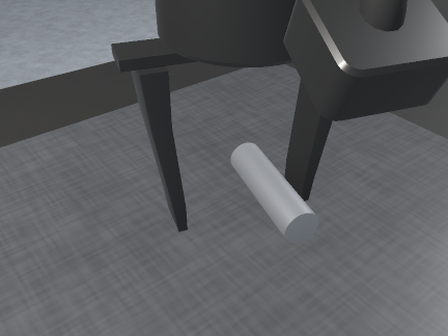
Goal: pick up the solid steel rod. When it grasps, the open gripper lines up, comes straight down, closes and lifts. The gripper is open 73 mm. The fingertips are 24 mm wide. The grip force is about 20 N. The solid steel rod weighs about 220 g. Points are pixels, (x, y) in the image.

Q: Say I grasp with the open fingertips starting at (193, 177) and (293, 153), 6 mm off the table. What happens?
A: It's held firmly, and lifts cleanly.
